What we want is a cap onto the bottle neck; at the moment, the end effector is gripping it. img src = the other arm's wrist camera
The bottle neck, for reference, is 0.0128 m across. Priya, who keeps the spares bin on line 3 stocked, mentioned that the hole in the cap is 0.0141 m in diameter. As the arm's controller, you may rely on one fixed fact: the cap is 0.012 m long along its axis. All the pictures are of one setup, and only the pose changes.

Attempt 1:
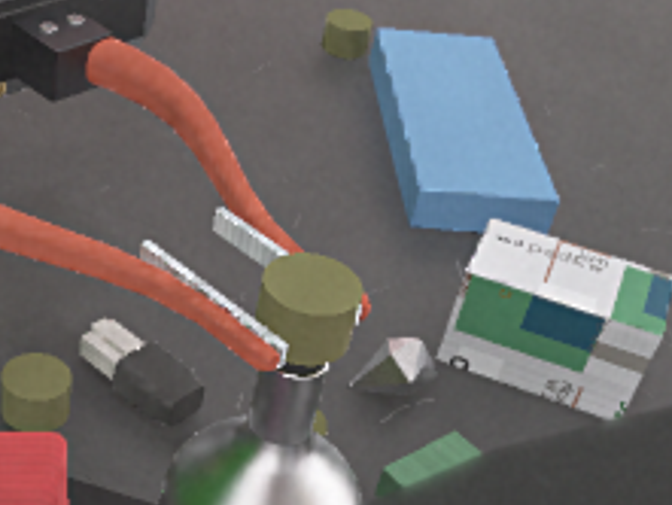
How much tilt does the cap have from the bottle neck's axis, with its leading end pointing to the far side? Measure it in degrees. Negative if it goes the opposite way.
0
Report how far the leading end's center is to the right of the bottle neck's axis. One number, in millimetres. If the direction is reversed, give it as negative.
0
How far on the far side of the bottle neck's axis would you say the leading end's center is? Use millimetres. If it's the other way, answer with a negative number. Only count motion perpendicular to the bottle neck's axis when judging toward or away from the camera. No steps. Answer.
0
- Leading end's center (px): (300, 334)
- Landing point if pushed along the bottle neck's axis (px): (296, 354)

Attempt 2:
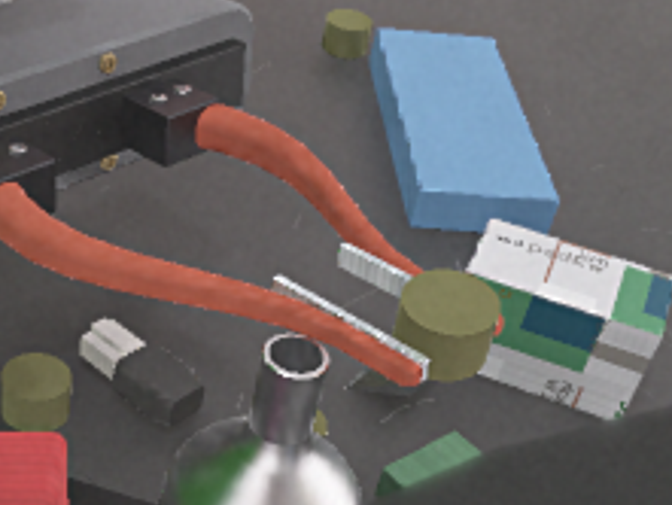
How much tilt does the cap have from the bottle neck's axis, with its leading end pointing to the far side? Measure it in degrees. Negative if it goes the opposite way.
+5
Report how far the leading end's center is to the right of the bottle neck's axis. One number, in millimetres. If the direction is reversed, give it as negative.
+25
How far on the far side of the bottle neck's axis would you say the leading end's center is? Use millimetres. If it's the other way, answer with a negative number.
+12
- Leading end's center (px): (438, 348)
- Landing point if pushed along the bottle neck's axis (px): (437, 352)

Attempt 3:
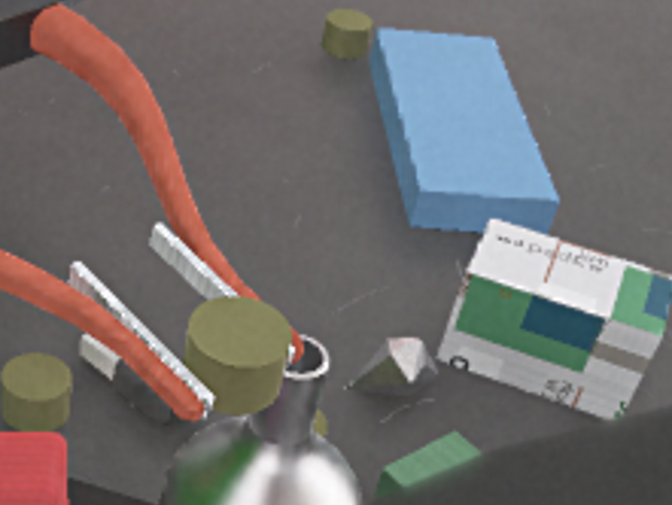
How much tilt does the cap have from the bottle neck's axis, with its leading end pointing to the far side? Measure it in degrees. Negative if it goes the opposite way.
+3
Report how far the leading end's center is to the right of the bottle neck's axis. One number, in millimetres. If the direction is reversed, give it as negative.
-11
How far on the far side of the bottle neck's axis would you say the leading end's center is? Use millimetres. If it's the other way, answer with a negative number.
-13
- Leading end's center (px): (230, 379)
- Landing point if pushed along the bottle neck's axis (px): (228, 389)

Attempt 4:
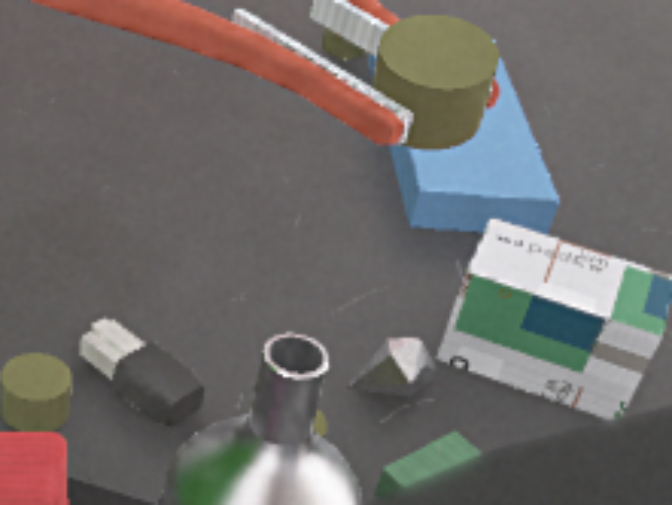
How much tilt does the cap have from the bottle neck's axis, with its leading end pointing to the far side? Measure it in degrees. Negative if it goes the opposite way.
+11
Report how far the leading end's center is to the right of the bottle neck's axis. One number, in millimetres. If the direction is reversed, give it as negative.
+11
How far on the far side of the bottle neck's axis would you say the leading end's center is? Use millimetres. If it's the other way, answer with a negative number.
+4
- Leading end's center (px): (424, 113)
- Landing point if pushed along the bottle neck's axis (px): (356, 356)
